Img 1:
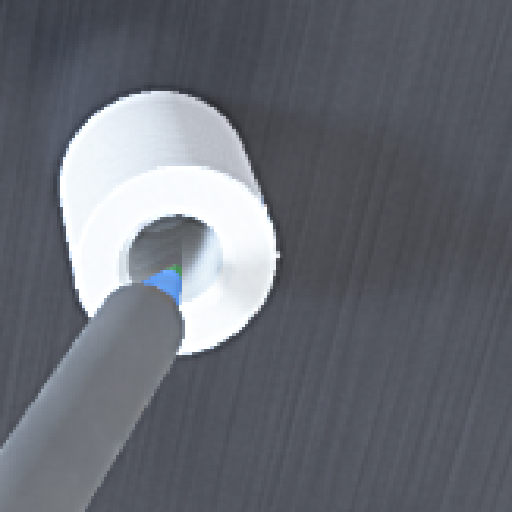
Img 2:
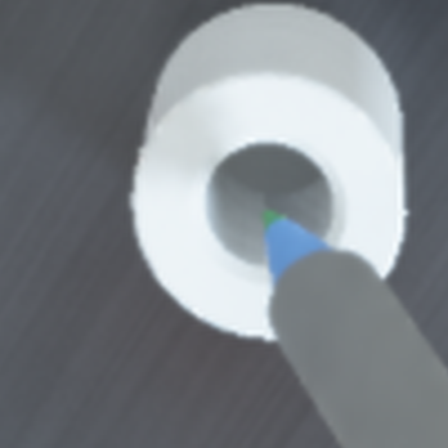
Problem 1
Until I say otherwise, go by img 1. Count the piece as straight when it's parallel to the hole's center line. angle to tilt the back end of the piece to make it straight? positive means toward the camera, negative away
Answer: -6.9°
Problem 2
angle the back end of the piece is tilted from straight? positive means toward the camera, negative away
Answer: +6.9°
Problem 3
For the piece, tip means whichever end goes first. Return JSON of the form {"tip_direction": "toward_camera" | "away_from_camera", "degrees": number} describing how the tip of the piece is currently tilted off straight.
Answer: {"tip_direction": "away_from_camera", "degrees": 6.9}
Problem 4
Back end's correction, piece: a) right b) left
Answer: a
